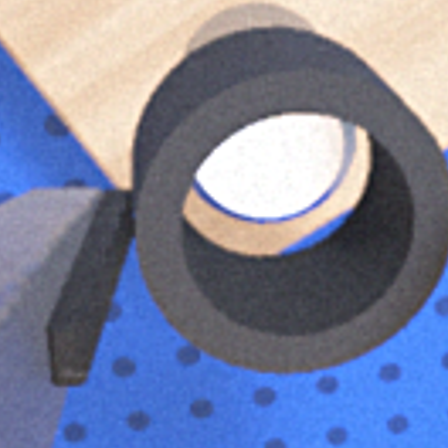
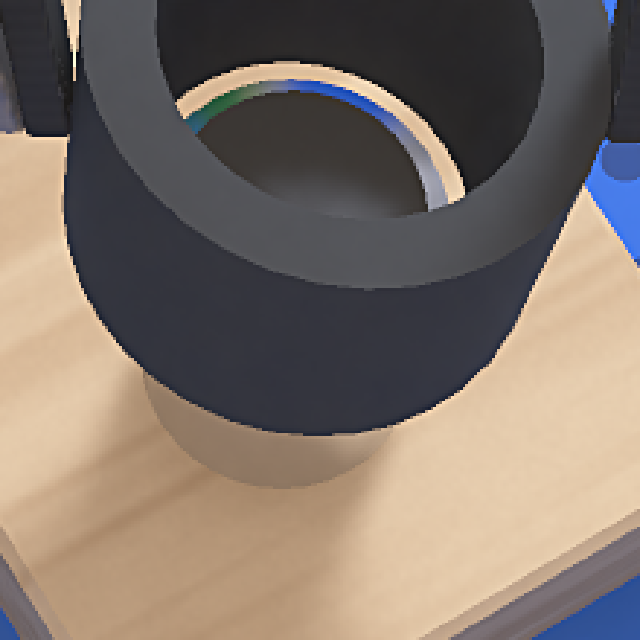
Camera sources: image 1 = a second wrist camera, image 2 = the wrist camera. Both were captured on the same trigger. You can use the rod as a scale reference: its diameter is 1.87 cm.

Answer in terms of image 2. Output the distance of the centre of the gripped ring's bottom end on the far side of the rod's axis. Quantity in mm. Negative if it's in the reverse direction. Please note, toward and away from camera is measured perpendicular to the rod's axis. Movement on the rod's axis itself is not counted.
-1.1

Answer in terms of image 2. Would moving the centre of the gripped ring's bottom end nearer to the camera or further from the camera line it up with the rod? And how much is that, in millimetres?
further, 1.1 mm

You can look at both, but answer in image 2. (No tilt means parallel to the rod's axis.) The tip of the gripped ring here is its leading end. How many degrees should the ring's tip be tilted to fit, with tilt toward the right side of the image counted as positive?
4°

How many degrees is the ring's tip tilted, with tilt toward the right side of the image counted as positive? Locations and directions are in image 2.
-4°

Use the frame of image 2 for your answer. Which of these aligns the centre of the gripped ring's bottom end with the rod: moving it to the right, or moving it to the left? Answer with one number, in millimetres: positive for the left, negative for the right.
0.3

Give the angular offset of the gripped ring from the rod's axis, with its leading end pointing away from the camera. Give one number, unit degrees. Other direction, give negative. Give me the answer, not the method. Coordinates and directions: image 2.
-4

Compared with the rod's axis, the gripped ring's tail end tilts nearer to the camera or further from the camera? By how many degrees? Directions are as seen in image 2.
further, 4°
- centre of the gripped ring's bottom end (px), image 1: (270, 162)
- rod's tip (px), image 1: (268, 147)
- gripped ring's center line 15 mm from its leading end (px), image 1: (293, 215)
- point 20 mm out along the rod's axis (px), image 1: (282, 232)
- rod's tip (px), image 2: (298, 211)
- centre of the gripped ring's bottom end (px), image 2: (302, 217)
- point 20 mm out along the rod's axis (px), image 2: (322, 40)
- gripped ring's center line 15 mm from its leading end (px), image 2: (341, 77)
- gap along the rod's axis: 1.5 mm
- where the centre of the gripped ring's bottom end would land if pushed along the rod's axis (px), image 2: (300, 228)
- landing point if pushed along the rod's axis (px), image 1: (269, 156)
